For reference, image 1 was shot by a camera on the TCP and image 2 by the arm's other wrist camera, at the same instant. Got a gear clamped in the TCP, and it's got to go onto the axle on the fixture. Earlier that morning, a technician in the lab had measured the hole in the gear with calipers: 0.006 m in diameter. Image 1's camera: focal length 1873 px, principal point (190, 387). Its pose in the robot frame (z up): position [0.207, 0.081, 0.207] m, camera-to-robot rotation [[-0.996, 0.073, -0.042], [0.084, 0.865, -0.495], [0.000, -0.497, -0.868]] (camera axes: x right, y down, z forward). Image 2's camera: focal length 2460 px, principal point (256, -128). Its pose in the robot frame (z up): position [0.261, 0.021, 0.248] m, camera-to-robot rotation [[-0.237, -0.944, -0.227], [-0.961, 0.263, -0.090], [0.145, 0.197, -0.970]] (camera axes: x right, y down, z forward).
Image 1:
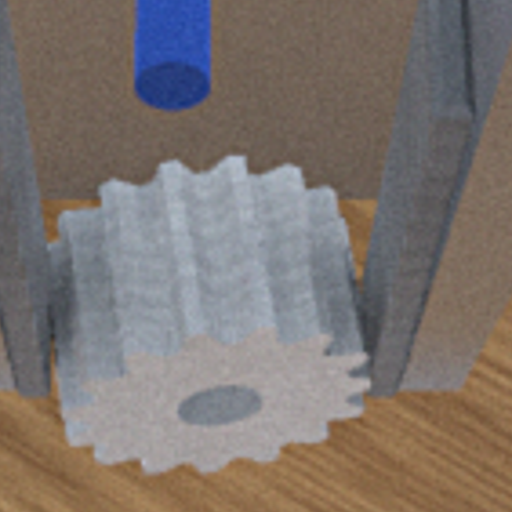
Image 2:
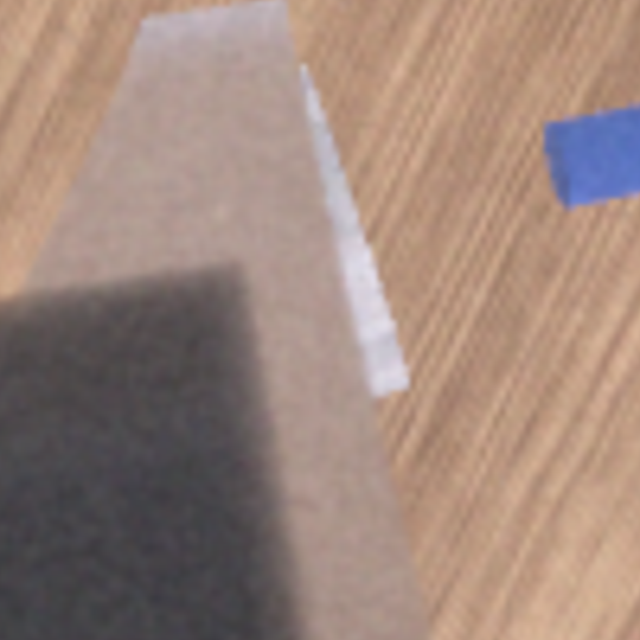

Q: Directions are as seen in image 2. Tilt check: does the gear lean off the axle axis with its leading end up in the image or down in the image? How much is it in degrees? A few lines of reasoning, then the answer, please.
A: Leading end at (357, 225)
10 mm back along its center line: (212, 272)
If it were straight, that would be at (208, 255)
The difference has a component of 17.3 px down in the image
At about 15.42 px/mm, that's 17.3 / 15.42 = 1.1 mm
Its back end leans asin(1.1 / 10) = 6° that way, so its leading end points up in the image
Answer: Up, 6 degrees
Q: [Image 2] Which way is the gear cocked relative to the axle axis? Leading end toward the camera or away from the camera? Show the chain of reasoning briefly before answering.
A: If it were straight, the gear would be seen about 83° from end-on
It's seen about 89° from end-on
Its back end leans 89 - 83 = 6° away from the camera, so its leading end points toward the camera
Answer: Toward
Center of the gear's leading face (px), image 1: (193, 243)
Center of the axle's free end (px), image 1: (172, 86)
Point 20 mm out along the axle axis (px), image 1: (171, 313)
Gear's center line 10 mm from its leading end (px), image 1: (213, 366)
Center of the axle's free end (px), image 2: (556, 165)
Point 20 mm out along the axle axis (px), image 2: (260, 226)
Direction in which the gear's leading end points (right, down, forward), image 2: [0.95, -0.31, 0.03]
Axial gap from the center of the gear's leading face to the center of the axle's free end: 13.6 mm
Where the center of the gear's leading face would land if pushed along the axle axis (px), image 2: (556, 184)
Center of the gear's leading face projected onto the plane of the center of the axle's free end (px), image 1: (193, 92)
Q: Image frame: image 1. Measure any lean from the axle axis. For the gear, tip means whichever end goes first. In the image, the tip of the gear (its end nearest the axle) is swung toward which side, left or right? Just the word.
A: left
